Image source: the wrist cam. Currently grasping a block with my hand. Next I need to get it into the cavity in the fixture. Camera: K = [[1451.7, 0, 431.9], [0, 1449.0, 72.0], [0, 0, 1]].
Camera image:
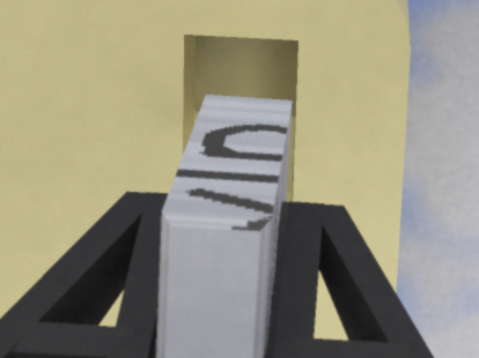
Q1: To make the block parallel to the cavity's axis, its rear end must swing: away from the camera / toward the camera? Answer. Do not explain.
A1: Away
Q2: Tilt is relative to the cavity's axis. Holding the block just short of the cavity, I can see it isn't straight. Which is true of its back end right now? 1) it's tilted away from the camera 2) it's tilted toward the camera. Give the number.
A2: 2
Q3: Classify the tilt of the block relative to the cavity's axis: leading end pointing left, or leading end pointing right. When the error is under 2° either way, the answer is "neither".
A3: neither
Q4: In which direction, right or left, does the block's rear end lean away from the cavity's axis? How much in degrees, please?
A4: 0°
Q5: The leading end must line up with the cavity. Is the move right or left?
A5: Left
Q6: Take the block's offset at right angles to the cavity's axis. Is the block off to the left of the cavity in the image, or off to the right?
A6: It's off to the right.
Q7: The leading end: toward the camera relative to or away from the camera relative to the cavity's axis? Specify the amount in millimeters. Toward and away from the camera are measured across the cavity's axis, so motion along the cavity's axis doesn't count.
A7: Toward, 0.5 mm
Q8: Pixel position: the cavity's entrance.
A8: (239, 132)
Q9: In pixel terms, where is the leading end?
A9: (245, 180)
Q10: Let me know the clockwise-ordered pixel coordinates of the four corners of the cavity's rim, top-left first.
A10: (184, 34), (298, 40), (291, 226), (181, 221)
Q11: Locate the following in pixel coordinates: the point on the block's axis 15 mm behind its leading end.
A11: (228, 252)
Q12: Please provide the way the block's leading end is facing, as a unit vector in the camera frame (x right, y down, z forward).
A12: [-0.04, -0.27, 0.96]
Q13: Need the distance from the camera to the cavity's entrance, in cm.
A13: 13.1 cm
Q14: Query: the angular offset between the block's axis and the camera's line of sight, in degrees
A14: 21°
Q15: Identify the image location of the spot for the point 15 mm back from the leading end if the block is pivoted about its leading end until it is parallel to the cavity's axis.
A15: (225, 256)
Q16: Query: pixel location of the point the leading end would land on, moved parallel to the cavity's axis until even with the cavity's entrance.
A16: (257, 132)
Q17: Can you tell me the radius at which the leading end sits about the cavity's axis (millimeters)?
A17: 1.7 mm
